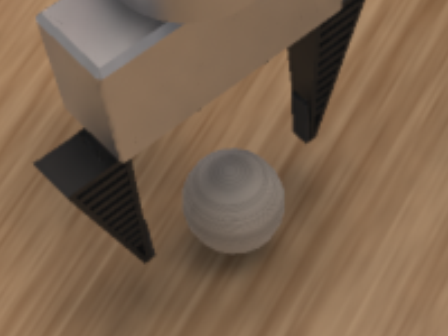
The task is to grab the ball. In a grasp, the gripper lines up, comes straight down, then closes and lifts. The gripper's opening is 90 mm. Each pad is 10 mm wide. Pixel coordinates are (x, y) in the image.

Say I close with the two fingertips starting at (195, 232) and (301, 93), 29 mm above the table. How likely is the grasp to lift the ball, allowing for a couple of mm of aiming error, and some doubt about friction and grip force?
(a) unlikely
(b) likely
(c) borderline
c
